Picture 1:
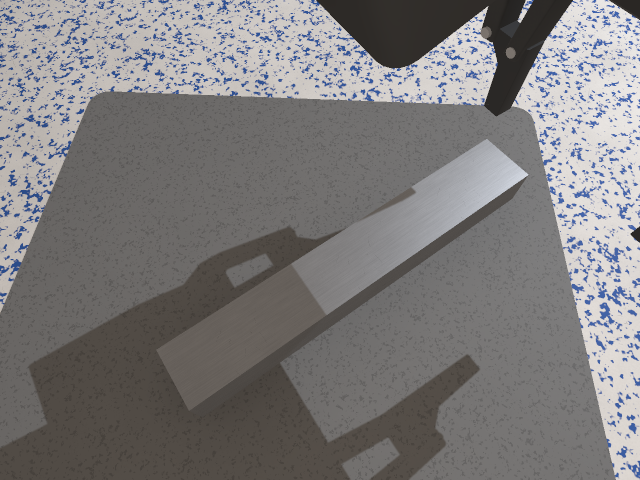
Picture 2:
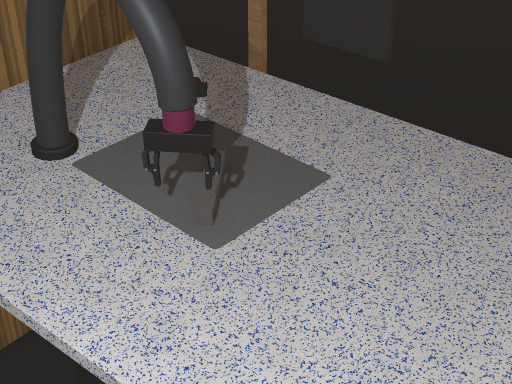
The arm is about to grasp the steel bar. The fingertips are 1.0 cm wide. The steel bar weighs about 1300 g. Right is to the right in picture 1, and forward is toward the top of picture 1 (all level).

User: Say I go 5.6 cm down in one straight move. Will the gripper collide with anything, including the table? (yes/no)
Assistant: yes
